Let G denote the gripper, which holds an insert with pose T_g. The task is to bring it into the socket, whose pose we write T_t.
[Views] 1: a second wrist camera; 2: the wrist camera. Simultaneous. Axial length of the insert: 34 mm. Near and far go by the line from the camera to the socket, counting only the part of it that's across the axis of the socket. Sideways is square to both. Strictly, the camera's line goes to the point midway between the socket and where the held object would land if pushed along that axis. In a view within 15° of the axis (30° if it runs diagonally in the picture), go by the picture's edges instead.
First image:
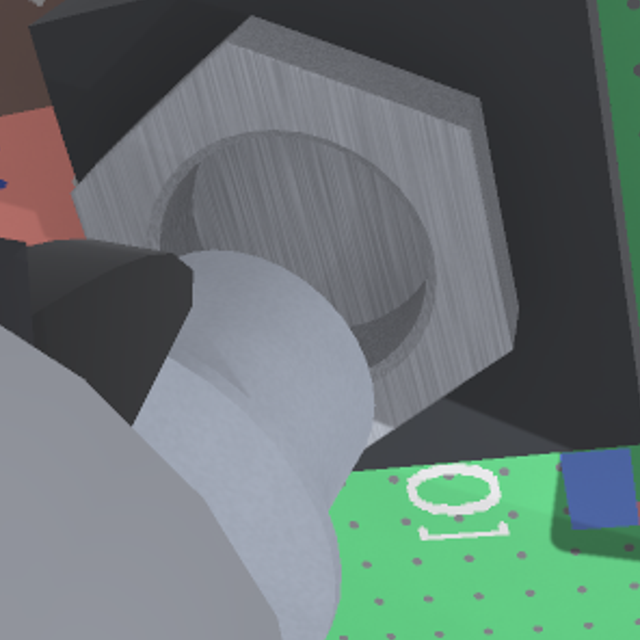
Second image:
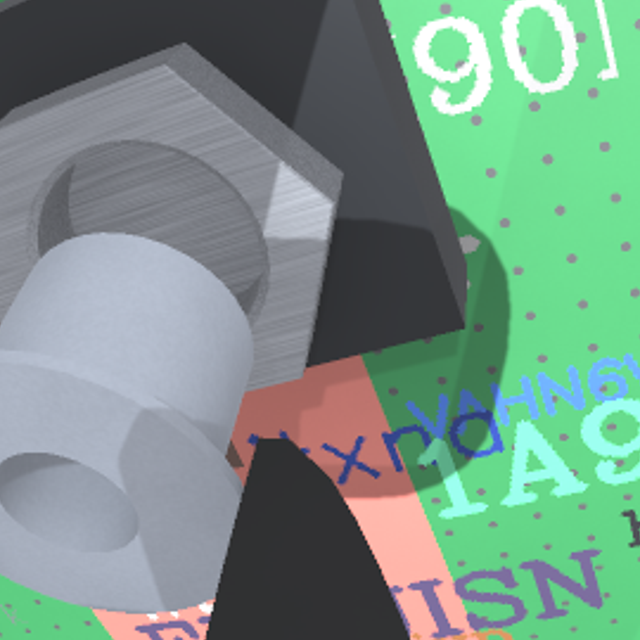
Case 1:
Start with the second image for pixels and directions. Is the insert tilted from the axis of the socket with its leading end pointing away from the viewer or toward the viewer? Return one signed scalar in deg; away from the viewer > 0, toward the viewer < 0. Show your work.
If it were straight, the insert would be seen about 38° from end-on
It's seen about 46° from end-on
Its tail end leans 46 - 38 = 8° away from the viewer, so its leading end points toward the viewer
Answer: -8
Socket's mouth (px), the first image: (287, 272)
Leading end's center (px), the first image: (242, 380)
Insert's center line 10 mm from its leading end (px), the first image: (211, 419)
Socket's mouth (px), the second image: (143, 261)
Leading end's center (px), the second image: (135, 333)
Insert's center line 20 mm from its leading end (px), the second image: (95, 429)
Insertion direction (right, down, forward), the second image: [-0.04, -0.56, 0.83]
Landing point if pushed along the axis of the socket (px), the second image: (170, 265)
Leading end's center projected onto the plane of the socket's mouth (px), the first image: (280, 299)
